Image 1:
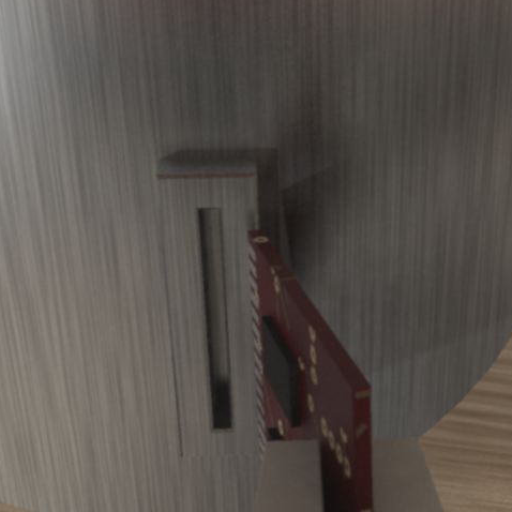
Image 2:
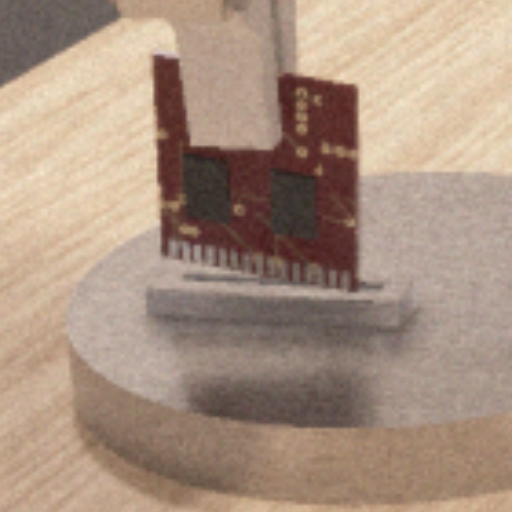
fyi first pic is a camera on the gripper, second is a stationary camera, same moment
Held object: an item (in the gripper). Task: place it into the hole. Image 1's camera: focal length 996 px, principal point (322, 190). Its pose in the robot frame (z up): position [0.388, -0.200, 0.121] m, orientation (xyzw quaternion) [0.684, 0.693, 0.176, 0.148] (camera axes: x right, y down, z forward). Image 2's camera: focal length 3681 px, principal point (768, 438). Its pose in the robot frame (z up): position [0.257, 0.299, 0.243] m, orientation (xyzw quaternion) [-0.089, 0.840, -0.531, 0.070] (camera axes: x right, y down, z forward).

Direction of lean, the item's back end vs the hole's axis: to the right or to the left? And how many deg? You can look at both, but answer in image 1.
14° right

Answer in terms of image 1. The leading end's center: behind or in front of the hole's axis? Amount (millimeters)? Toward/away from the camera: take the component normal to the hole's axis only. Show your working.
Image 1: leading end at (260, 352), hole at (215, 327)
Image 2: leading end at (261, 272), hole at (281, 281)
Let g be the gap along the axis, d the offset away from image 1's camera, and s the offset to the right in image 1
s ≈ 5.7 mm
In image 1 it looks 2.5 mm out along the axis: 0.57 g + 0.82 d - 0.03 s = 2.5
In image 2 it looks 1.6 mm out along the axis: 0.92 g + 0.17 d - 0.34 s = 1.6
Solving: g = 3.7 mm, d = 0.7 mm
=> 0.7 mm behind

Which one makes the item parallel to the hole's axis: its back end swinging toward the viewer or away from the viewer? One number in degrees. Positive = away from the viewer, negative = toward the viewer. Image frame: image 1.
10

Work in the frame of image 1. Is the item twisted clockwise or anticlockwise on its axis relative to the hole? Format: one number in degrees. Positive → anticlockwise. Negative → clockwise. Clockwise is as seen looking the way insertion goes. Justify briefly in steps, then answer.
Across its leading end, its midline runs from (254, 353) to (266, 351)
Matched to the hole, that would run from (254, 353) to (266, 351)
So it's rolled about 0°
=> 0

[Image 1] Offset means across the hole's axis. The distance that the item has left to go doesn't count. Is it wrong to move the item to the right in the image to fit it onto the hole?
Yes
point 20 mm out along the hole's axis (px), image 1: (204, 433)
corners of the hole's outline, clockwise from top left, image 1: (197, 210), (218, 210), (231, 430), (213, 430)
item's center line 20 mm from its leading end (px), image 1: (304, 437)
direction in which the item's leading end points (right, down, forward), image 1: [-0.29, -0.29, 0.91]
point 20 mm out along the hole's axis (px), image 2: (271, 163)
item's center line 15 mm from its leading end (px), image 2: (258, 197)
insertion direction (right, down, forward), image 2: [0.02, 0.90, 0.43]
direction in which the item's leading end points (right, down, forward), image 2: [-0.07, 0.75, 0.66]
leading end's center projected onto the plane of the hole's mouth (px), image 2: (263, 294)
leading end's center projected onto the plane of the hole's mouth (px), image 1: (261, 334)
